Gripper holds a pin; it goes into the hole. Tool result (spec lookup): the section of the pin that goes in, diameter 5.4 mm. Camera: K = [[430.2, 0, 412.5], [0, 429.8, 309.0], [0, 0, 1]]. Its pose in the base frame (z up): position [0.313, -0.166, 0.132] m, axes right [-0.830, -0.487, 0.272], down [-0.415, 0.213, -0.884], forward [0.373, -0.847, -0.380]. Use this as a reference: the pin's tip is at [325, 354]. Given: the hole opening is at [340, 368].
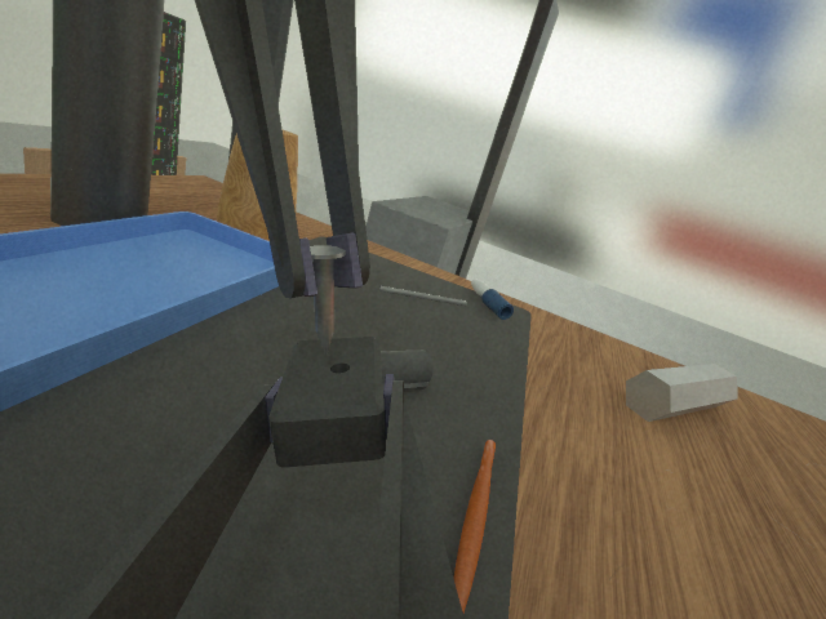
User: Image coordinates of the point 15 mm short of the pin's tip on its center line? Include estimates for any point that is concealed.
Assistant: [324, 304]

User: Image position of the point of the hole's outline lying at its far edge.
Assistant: [339, 363]

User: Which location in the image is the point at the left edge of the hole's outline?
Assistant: [330, 369]

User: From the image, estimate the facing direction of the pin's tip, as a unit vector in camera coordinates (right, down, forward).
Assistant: [-0.04, 0.94, 0.34]

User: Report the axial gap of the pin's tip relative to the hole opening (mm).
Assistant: 6

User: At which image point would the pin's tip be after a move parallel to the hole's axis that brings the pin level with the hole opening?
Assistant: [327, 372]

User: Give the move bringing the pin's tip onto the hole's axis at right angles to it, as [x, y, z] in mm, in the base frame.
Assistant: [-1.5, -3.5, 0.9]

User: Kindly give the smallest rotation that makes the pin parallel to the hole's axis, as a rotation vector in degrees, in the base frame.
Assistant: [-3, 2, 1]

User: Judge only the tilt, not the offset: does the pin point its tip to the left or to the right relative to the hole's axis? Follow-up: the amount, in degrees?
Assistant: 4° left

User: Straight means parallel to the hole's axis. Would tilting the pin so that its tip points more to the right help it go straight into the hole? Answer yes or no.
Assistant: yes

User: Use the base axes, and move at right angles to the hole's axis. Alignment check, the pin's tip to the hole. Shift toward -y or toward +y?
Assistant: -y

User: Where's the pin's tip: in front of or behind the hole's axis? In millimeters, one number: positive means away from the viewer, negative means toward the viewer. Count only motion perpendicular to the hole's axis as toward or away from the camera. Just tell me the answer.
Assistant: -1
